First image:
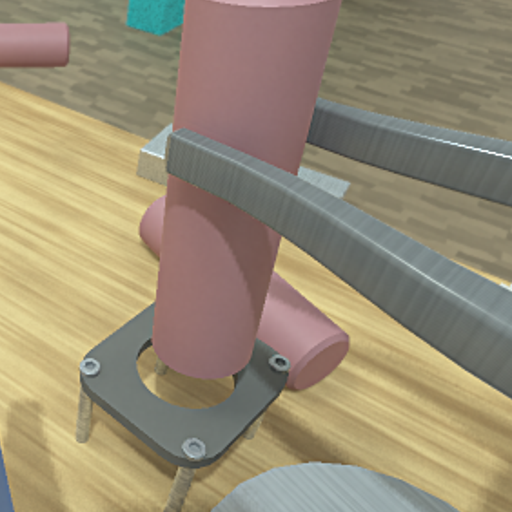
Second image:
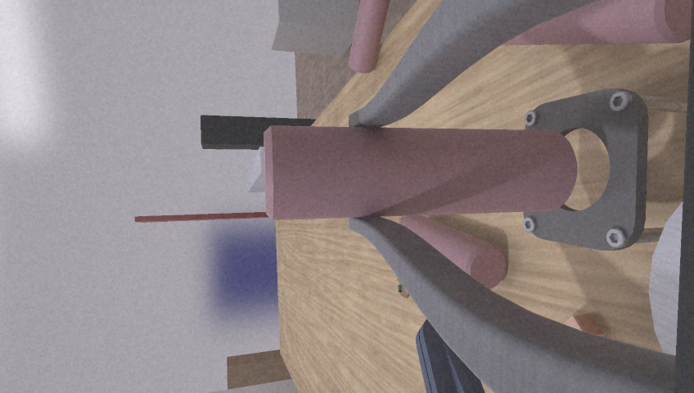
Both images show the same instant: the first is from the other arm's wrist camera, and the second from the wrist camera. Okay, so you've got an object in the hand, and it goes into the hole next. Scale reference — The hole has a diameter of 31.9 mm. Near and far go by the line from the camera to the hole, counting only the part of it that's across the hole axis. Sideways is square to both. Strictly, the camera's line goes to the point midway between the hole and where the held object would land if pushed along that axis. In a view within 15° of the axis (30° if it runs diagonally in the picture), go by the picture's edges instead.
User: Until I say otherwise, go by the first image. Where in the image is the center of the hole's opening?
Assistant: (186, 367)

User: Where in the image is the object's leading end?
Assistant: (200, 347)

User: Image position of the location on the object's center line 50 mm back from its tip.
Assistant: (224, 206)

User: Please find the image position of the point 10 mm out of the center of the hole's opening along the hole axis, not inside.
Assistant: (192, 347)

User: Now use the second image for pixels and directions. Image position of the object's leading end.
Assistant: (550, 170)

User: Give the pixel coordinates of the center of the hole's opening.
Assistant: (571, 169)

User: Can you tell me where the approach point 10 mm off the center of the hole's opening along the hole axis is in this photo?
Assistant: (551, 169)

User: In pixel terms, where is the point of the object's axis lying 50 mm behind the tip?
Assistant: (423, 172)

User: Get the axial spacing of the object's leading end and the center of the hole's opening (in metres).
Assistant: 0.0126 m

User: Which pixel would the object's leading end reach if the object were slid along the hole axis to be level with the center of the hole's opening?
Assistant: (577, 170)

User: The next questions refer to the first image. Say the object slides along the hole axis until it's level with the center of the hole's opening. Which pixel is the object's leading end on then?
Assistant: (192, 373)

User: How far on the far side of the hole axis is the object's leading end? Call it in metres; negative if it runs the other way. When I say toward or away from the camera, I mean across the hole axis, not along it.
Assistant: -0.0015

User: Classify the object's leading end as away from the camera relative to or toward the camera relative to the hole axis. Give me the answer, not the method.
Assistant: toward

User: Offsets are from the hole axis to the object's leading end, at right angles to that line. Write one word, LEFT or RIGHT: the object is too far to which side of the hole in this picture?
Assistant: RIGHT

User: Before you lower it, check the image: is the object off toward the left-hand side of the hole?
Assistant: No

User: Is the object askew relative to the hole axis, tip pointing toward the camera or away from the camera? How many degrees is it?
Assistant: toward, 2°

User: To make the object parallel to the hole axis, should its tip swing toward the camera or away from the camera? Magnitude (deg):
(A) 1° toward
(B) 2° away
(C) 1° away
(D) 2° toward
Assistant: B

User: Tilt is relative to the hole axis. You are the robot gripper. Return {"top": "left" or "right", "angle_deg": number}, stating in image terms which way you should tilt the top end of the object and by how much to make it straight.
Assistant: {"top": "right", "angle_deg": 5}

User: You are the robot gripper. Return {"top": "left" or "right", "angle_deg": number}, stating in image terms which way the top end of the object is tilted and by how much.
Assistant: {"top": "left", "angle_deg": 5}

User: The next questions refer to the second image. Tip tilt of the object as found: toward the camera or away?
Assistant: As found, the tip is tilted 5° toward the camera.
